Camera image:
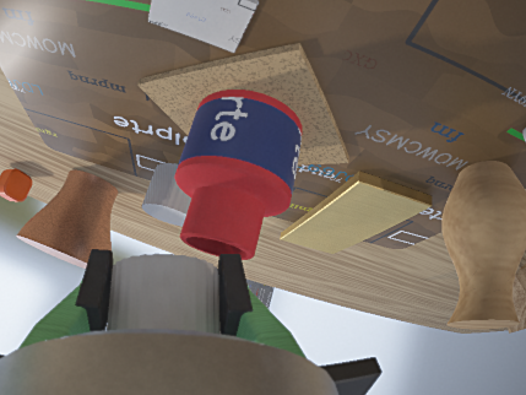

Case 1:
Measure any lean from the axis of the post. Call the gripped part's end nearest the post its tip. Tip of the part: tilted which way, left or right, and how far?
16.1° to the left

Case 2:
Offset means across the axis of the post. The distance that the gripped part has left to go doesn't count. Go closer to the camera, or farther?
Farther.

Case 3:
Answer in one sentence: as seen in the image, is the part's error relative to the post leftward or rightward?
Its error is leftward.

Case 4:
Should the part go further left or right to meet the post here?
right

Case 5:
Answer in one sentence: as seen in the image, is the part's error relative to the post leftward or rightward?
Its error is leftward.

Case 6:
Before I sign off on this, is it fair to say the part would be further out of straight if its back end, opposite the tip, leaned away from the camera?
No

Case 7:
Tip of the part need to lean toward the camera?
Yes
